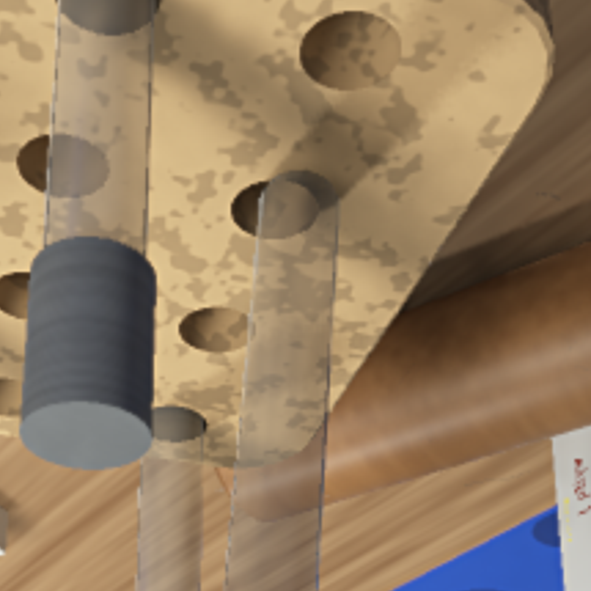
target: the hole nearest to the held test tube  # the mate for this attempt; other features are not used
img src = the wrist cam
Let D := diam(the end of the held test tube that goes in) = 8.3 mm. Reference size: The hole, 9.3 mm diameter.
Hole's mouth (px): (274, 210)
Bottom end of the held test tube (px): (300, 198)
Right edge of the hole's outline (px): (318, 209)
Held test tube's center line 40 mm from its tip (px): (275, 523)
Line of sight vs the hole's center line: 51°
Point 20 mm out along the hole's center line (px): (275, 374)
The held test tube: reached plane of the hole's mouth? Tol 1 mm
Yes
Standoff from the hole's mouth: 0.6 mm
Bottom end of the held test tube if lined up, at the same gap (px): (274, 215)
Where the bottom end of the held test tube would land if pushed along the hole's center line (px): (300, 193)
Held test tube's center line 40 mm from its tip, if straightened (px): (305, 549)
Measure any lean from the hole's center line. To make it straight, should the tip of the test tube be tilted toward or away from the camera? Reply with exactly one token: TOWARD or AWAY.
TOWARD
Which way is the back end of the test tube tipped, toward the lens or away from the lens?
Toward the lens
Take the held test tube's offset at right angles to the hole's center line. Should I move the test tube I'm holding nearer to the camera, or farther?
I should move it farther.
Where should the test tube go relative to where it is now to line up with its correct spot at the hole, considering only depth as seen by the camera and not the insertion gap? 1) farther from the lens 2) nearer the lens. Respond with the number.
1
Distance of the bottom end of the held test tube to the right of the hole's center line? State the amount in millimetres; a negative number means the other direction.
2.7
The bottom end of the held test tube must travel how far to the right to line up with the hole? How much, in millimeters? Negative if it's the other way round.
-2.7
